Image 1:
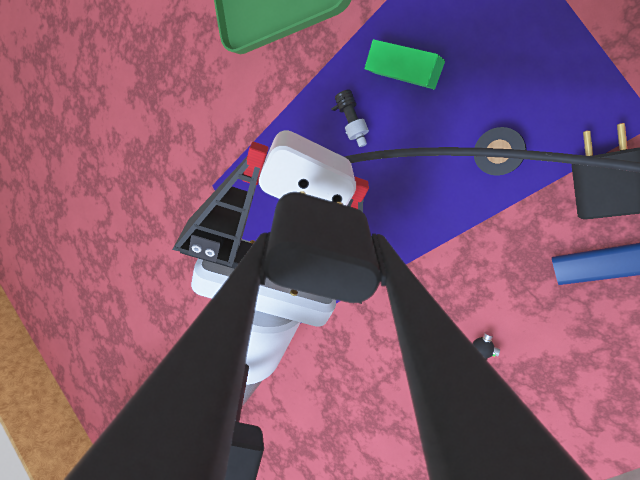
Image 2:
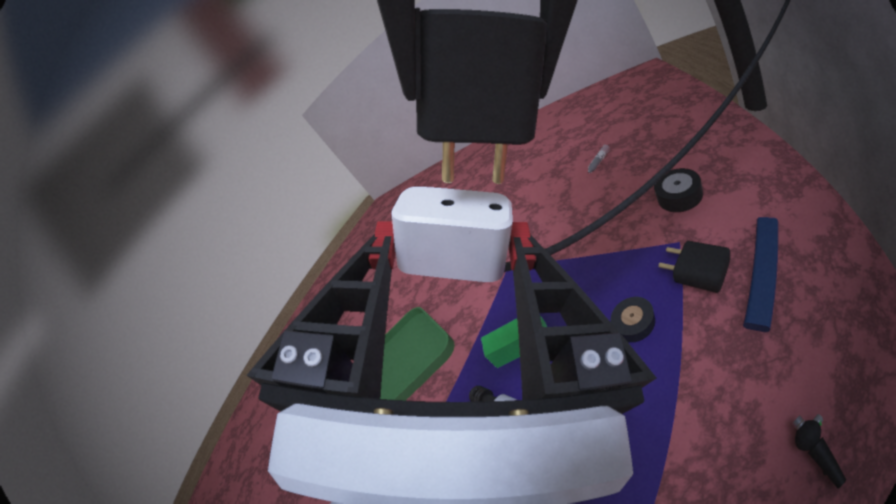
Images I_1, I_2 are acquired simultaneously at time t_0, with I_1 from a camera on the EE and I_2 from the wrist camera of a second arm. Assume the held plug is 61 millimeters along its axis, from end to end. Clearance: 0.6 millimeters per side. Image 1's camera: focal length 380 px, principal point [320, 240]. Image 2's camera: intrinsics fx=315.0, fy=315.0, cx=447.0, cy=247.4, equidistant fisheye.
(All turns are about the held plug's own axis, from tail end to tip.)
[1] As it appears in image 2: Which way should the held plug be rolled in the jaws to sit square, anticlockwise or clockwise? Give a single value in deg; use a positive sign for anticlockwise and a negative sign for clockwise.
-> 16.5
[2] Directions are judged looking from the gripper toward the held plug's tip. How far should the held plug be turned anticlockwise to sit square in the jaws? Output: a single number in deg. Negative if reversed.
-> 16.5
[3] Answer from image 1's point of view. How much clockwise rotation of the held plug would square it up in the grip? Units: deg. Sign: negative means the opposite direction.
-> -16.5
